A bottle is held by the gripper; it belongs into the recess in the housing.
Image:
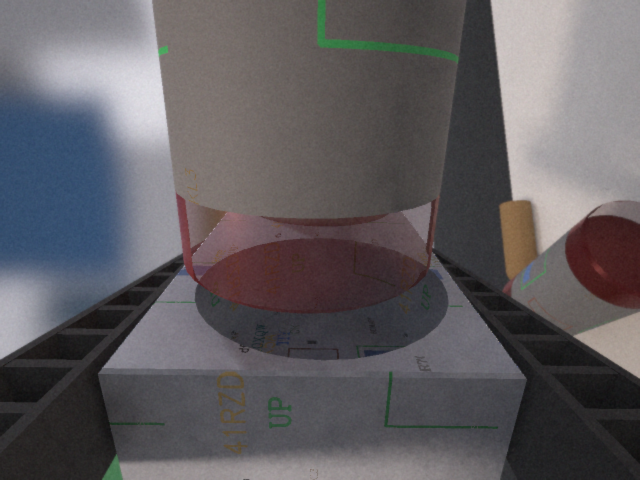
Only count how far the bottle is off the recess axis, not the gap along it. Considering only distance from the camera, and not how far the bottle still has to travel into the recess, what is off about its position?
It is too far from the camera
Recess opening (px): (321, 280)
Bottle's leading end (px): (308, 254)
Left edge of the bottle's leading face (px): (198, 252)
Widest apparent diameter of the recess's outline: 253 px
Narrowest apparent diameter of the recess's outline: 121 px
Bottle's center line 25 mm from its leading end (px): (309, 162)
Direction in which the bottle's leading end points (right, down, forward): [-0.02, 0.93, 0.36]
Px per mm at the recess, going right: 3.7
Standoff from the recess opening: 6.3 mm
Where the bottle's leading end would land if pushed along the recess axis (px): (308, 275)
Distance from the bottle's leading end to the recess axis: 5.0 mm
